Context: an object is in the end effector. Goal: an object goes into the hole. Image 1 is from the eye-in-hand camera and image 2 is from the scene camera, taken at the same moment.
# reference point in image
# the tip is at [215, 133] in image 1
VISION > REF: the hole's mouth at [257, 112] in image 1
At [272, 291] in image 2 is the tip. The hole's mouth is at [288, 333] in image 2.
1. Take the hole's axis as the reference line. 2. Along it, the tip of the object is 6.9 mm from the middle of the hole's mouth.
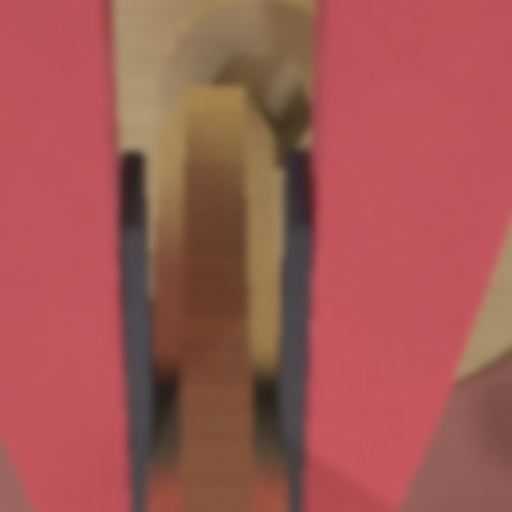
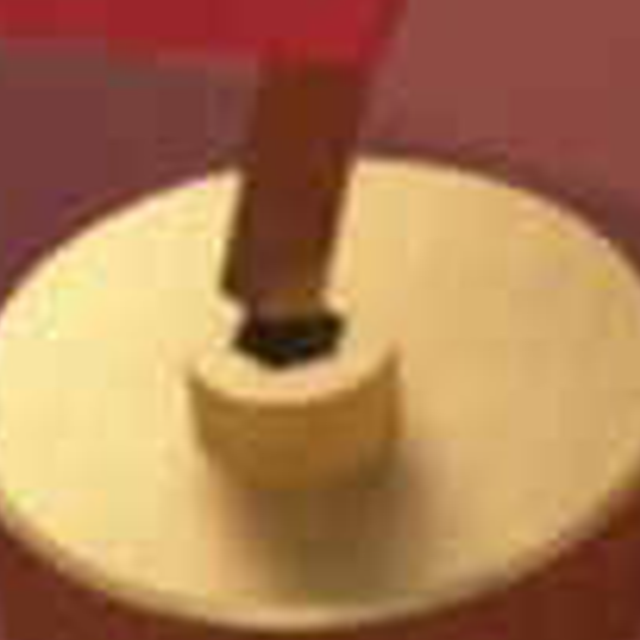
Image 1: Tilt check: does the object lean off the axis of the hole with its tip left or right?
Left

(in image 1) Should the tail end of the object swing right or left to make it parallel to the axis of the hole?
Left

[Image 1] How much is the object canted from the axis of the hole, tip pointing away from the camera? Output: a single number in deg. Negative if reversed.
-12

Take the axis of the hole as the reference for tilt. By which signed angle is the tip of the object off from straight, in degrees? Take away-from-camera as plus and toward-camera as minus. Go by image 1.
-12°
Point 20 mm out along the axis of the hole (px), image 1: [241, 189]
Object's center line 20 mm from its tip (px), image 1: [215, 278]
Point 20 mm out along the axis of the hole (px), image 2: [268, 138]
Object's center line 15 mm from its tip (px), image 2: [304, 140]
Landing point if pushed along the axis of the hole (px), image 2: [279, 357]
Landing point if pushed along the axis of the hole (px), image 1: [221, 108]
